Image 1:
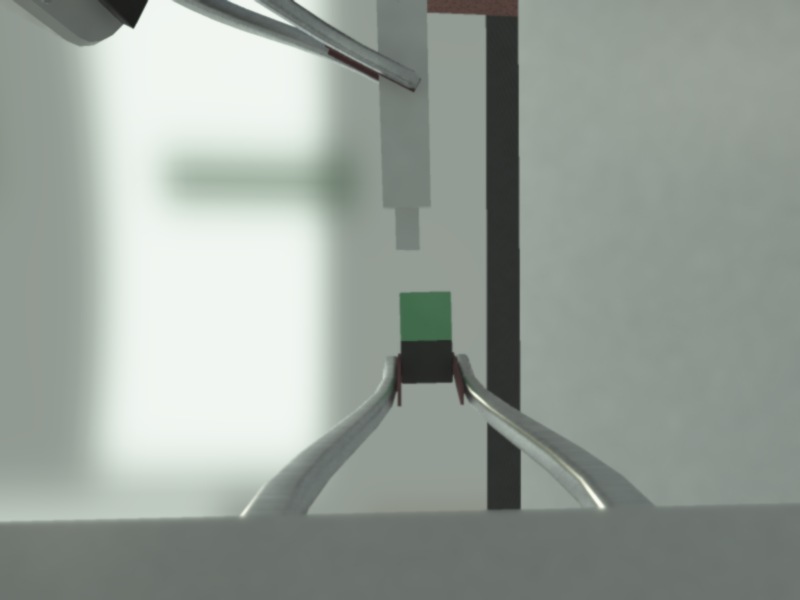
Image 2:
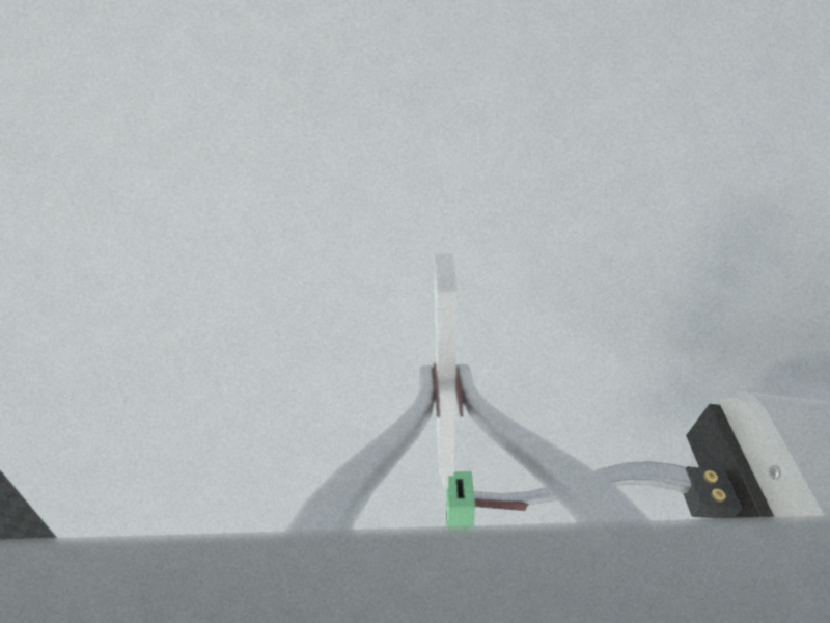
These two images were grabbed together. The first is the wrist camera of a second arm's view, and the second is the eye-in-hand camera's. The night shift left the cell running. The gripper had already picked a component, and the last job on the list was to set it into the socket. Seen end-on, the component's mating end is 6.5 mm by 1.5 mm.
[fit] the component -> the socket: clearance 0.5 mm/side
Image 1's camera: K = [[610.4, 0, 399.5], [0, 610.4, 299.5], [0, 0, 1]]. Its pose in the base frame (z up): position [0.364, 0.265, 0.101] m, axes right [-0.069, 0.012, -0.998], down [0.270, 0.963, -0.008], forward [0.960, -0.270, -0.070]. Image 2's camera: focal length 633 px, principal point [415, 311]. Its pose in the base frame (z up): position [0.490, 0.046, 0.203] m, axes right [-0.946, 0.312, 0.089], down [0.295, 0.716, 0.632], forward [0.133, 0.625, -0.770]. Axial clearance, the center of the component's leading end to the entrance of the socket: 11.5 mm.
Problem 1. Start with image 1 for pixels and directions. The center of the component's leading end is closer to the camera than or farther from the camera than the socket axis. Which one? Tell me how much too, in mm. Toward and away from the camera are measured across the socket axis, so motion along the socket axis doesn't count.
farther, 5 mm
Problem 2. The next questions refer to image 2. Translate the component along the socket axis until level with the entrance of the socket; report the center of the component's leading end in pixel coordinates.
[445, 500]
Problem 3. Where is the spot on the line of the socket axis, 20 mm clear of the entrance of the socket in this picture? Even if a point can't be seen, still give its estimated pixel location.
[461, 451]
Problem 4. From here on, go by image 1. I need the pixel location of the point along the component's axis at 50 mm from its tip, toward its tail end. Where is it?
[403, 68]
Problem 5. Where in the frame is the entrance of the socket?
[424, 291]
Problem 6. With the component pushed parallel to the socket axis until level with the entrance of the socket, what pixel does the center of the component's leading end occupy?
[409, 292]
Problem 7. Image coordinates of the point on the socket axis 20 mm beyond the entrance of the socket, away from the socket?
[422, 217]
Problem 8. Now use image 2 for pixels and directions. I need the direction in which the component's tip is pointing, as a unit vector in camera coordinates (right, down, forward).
[0.03, 0.75, 0.66]
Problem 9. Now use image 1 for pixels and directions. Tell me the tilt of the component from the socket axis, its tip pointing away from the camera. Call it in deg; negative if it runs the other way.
0
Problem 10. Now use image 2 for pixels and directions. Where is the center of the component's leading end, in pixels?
[445, 479]
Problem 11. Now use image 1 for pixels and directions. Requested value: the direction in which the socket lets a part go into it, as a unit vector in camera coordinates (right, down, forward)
[0.03, 1.00, 0.01]
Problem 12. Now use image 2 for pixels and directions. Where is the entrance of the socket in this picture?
[460, 488]
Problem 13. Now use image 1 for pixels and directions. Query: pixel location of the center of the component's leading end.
[407, 250]
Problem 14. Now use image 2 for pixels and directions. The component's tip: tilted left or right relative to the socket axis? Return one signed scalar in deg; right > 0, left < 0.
0
